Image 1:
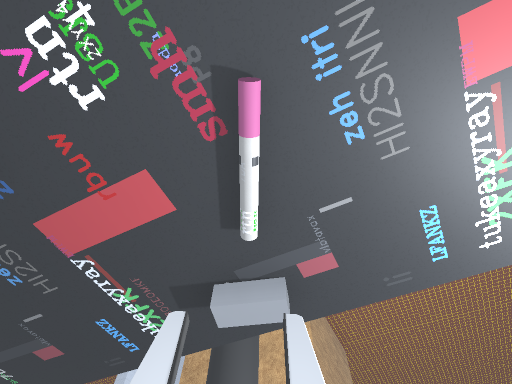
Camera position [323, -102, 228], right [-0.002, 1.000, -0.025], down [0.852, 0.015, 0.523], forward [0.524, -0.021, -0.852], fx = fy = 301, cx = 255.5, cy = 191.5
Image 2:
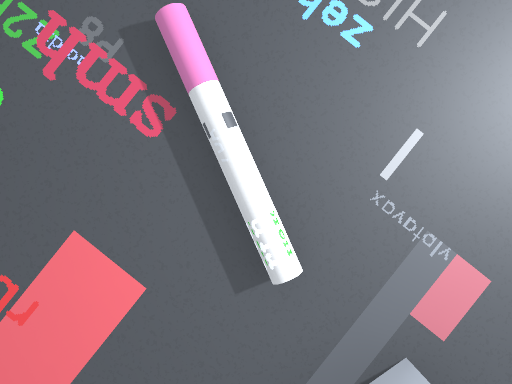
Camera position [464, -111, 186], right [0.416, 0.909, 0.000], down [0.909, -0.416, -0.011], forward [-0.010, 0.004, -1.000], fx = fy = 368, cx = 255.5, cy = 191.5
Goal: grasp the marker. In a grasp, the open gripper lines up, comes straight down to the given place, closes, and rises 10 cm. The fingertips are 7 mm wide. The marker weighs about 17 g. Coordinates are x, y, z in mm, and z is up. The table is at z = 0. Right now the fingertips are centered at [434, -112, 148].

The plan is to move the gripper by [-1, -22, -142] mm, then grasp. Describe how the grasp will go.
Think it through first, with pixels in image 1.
Open fingertips: [199, 163] and [247, 164]
Their height above the table: 5 mm
Way in: a finger hits the marker at [248, 166].
Answer: A finger hits the marker on the way in.
